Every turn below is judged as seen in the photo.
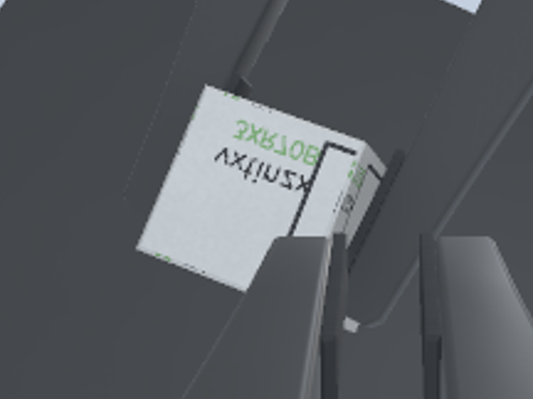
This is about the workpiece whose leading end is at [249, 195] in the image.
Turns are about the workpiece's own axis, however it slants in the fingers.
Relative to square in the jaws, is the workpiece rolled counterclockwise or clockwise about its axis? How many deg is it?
counterclockwise, 5°

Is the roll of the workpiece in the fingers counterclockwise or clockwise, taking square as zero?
counterclockwise
